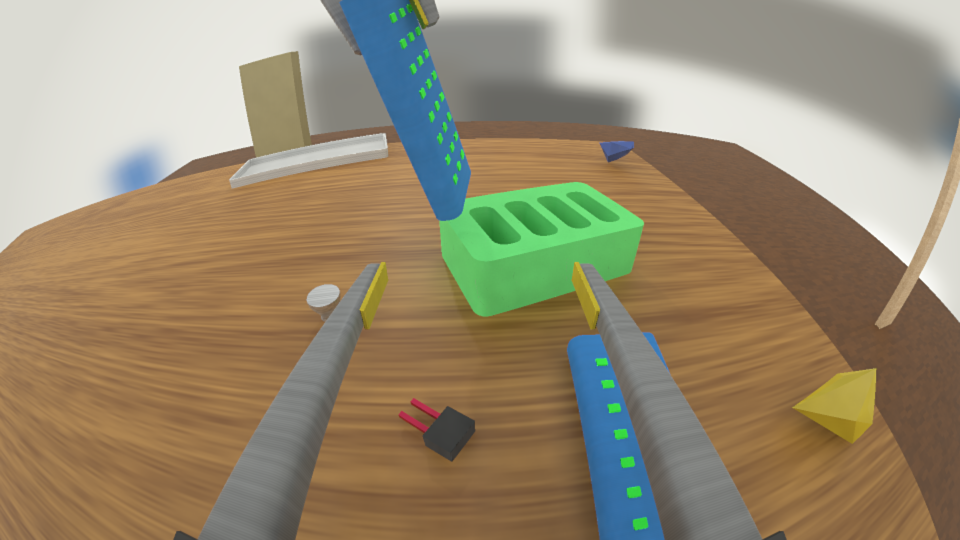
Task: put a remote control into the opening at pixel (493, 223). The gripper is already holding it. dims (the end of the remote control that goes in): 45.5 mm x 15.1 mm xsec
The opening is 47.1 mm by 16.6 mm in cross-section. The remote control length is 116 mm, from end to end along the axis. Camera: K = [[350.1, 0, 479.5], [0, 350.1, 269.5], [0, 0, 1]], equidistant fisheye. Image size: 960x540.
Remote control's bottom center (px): [454, 192]
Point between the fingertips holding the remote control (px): [398, 37]
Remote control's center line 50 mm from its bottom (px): [423, 115]
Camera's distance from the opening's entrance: 20.1 cm
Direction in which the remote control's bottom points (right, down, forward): [0.25, 0.62, 0.74]
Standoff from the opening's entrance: 18 mm
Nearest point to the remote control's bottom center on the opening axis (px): [493, 195]
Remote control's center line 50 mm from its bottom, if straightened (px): [450, 104]
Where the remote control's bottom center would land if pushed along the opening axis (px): [455, 220]

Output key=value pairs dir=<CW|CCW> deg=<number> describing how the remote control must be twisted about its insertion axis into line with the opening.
dir=CCW deg=30

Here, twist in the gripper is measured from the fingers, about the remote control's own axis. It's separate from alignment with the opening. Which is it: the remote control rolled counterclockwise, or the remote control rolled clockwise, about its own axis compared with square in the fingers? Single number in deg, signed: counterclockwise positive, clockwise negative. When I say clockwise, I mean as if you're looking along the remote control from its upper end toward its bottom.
-30

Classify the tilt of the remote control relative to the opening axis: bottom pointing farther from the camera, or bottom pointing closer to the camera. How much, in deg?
Farther, 14°

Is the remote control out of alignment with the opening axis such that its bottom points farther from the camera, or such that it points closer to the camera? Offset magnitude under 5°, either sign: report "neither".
Farther

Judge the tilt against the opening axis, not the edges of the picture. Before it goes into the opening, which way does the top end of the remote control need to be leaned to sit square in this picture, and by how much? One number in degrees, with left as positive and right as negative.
-15°

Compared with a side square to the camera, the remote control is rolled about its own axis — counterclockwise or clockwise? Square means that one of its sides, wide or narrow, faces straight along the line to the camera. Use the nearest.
Clockwise

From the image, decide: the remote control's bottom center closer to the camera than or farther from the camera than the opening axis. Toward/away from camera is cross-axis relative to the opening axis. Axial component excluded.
Farther

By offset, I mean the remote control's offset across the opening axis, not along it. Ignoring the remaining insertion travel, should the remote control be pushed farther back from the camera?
No.
